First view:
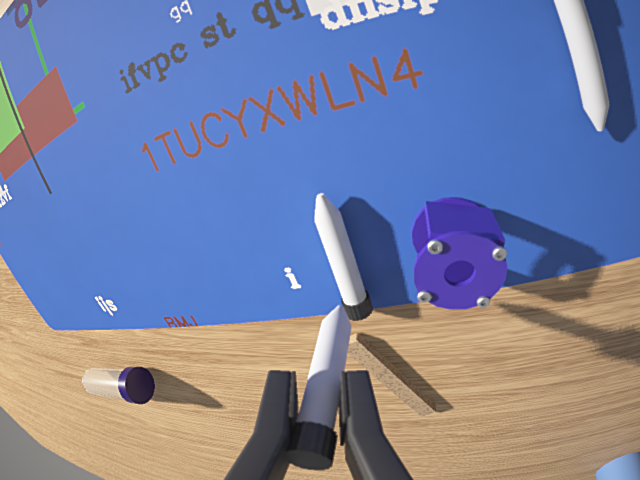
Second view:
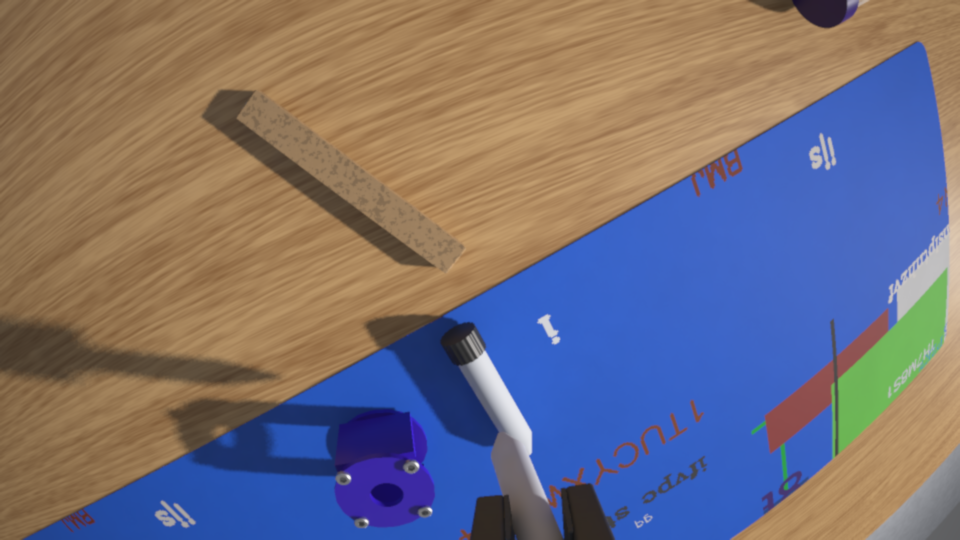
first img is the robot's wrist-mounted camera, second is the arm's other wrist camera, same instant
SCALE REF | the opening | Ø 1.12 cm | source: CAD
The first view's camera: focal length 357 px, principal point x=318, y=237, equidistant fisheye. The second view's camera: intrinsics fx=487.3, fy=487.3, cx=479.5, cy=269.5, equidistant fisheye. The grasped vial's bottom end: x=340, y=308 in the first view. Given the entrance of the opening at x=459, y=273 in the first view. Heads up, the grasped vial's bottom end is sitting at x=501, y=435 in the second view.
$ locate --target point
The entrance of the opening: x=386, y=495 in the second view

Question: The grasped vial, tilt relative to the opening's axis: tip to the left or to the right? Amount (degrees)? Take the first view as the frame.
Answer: Left, 1°

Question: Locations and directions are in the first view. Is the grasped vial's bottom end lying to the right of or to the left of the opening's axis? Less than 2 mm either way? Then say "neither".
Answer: Left

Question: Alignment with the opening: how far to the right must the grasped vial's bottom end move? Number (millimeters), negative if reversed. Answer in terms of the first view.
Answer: 42.2

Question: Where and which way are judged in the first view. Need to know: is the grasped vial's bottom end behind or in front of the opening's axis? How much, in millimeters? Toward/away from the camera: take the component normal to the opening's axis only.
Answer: Behind, 13.5 mm

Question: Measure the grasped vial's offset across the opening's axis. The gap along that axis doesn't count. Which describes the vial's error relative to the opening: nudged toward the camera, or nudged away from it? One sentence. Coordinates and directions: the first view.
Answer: It's nudged away from the camera.
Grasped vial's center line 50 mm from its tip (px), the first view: x=314, y=429
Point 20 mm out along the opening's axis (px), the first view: x=467, y=313
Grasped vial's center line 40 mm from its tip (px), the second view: x=535, y=527
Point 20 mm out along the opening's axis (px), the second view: x=389, y=538
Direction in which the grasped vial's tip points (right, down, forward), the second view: [-0.17, -0.28, 0.94]
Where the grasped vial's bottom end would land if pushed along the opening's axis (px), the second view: x=499, y=428
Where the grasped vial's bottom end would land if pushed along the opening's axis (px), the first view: x=341, y=301
